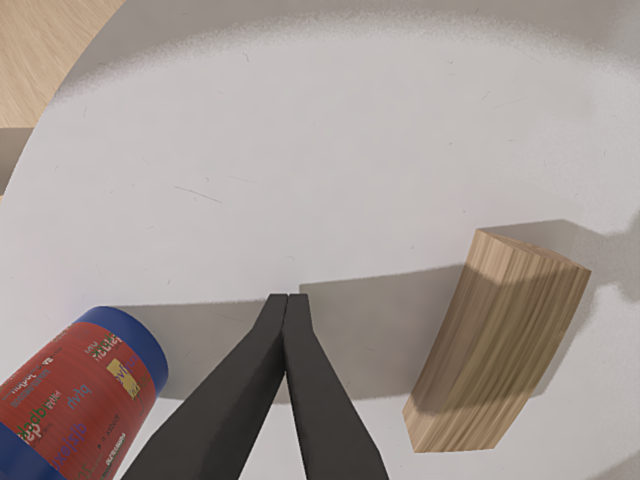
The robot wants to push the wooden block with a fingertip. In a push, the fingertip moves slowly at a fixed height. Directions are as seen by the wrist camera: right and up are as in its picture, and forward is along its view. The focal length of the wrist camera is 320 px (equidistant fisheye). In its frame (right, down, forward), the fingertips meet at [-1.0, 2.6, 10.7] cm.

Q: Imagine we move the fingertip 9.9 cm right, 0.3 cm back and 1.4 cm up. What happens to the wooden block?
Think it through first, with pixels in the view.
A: The push goes from [289, 316] to [545, 270].
In the view, it goes mostly right.
The center of mass is at [492, 354]. Projected to the push's height, it's at [485, 346].
The push's line passes above the center of mass.
Pushing right, above the center of mass, turns it clockwise.
Answer: It slides, and turns clockwise by about 45° (seen from above).

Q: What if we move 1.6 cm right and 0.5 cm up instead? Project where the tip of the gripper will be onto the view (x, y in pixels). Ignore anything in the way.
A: [336, 302]

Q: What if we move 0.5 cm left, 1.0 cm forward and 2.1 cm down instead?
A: [280, 362]
